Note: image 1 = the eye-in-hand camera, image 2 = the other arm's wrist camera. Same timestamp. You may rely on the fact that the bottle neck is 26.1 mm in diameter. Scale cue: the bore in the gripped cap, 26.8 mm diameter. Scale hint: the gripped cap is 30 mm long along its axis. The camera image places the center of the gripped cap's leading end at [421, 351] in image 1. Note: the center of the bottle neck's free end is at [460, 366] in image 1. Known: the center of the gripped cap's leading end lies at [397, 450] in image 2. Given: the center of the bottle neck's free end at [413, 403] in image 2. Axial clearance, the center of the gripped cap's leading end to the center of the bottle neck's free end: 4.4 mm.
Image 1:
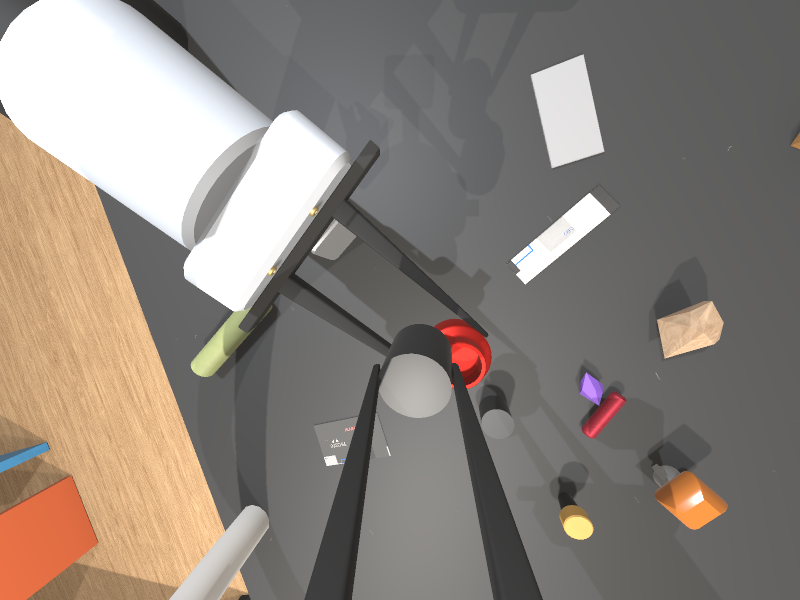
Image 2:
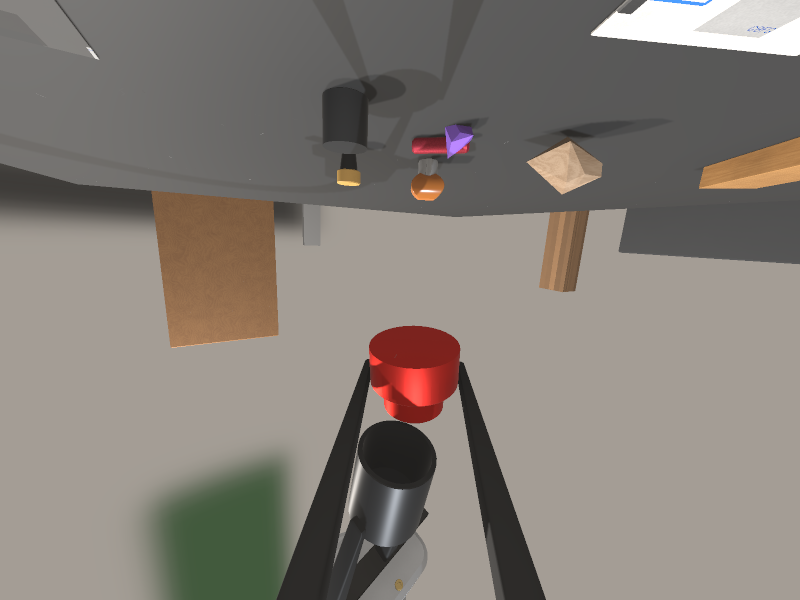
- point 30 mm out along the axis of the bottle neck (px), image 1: [470, 394]
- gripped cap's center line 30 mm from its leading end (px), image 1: [413, 386]
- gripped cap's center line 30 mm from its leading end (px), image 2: [385, 503]
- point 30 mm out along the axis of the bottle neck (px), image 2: [412, 455]
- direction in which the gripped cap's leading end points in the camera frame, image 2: [0.17, -0.93, -0.34]
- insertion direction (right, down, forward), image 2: [-0.01, -0.95, -0.31]
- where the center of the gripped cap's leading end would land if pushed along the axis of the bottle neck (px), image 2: [397, 440]
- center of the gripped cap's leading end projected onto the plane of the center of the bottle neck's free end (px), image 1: [421, 348]

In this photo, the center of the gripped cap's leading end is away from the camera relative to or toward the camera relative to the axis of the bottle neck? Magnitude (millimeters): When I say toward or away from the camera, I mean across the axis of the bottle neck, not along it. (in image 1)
toward, 13.0 mm

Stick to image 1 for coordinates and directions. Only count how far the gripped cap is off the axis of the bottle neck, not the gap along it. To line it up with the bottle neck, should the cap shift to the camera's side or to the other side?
the other side

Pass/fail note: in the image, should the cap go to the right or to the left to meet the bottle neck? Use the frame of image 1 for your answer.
To the right

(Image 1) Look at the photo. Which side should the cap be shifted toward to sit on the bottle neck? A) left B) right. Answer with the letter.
B

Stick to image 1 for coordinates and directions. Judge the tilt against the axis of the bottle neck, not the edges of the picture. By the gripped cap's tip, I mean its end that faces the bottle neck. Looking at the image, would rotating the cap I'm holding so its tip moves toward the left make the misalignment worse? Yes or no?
No

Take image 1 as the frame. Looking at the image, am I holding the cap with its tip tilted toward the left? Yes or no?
No

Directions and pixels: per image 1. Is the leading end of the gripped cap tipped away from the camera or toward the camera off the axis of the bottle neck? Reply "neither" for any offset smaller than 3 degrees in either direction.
toward
